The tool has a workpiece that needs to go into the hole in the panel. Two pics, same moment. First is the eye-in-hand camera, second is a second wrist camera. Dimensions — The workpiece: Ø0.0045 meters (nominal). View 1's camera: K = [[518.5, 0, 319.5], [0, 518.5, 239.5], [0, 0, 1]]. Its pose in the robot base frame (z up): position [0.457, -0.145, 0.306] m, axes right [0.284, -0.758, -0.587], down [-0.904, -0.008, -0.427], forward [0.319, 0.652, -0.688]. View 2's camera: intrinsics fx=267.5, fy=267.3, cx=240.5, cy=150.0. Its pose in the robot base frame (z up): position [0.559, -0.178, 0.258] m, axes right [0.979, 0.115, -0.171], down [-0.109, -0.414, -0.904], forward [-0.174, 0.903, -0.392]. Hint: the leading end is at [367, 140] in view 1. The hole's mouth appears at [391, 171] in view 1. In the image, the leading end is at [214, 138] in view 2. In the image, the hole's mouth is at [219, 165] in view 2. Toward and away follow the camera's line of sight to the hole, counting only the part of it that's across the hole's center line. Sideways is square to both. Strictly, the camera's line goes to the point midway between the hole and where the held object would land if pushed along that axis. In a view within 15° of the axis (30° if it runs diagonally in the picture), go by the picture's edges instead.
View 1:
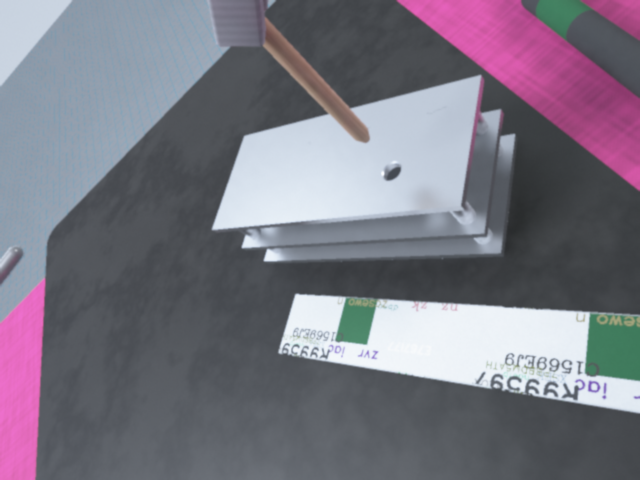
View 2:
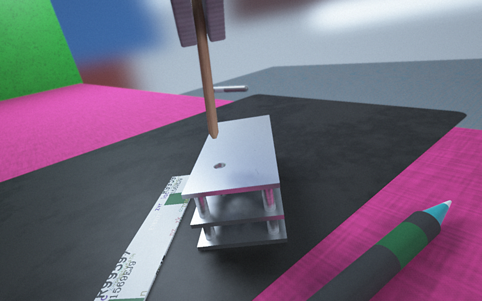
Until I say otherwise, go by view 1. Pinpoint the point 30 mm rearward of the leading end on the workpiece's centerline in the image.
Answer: [290, 58]
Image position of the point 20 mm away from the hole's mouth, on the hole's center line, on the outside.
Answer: [352, 130]
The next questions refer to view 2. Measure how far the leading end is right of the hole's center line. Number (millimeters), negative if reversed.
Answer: 0.5
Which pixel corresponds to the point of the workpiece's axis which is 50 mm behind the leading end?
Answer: [199, 17]
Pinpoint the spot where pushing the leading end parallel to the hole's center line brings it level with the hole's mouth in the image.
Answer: [220, 166]
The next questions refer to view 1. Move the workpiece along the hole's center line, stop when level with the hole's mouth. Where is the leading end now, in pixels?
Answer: [394, 168]
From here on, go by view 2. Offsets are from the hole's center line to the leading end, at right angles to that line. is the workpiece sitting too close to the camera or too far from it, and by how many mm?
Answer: too close to the camera, 0.8 mm
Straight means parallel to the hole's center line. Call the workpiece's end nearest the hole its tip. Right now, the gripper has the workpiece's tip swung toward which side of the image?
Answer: Left
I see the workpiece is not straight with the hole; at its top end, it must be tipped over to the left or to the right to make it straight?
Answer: It must be tipped to the left.
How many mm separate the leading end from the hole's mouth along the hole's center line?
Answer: 14.3 mm
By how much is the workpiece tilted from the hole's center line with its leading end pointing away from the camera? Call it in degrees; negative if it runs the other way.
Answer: -4
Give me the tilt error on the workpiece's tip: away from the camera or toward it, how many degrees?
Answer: Toward the camera, 4°
